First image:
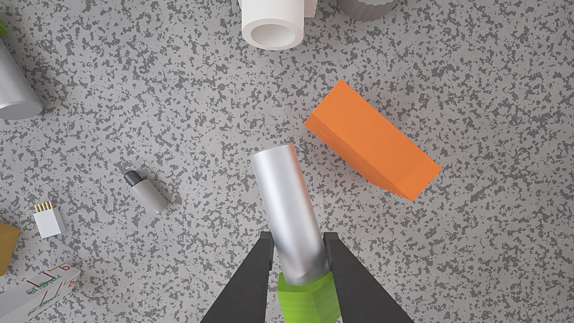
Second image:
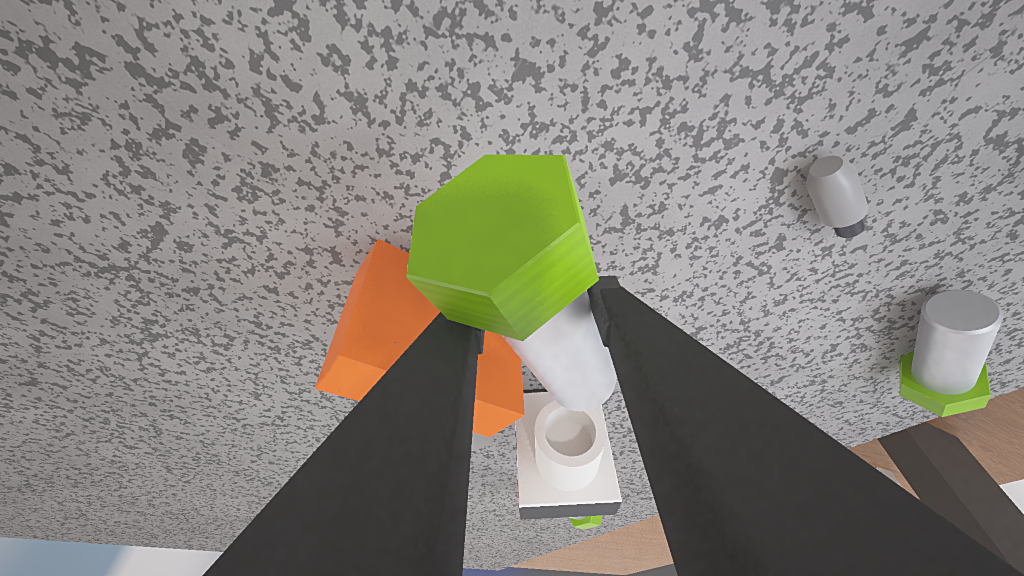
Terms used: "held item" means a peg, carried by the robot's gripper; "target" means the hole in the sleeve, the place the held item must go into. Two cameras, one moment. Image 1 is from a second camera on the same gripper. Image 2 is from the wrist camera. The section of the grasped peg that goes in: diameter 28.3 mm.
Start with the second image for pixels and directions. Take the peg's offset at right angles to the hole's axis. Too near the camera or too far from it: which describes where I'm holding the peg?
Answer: Too near the camera.
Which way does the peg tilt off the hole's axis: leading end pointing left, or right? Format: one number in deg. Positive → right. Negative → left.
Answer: 15
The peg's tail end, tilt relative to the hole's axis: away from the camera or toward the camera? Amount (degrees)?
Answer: toward, 12 deg
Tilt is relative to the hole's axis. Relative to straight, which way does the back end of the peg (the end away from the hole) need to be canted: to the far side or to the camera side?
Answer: Far side
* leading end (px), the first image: [271, 149]
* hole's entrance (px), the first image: [272, 36]
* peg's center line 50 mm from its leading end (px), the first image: [294, 228]
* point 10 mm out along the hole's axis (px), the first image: [272, 52]
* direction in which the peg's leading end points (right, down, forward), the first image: [-0.29, -0.95, 0.07]
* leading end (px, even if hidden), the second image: [581, 377]
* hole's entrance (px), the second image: [569, 430]
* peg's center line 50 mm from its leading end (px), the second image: [546, 317]
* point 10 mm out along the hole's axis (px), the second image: [570, 422]
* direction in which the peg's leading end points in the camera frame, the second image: [0.35, 0.54, 0.76]
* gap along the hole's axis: 73.0 mm
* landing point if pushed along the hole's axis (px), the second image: [572, 449]
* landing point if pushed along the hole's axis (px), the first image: [272, 27]
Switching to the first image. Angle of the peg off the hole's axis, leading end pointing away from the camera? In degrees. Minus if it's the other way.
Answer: 9
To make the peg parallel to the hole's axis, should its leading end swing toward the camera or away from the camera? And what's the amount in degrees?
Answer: toward, 9 deg
